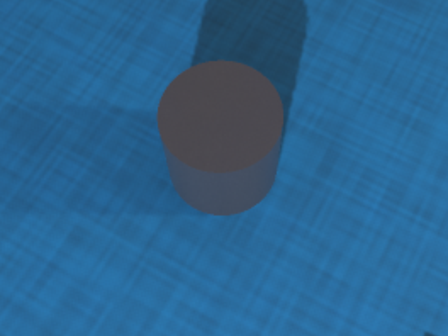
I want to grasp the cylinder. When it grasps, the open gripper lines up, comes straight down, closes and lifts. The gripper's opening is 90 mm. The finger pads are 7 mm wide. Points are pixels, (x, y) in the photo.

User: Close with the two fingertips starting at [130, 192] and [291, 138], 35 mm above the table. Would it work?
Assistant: Yes
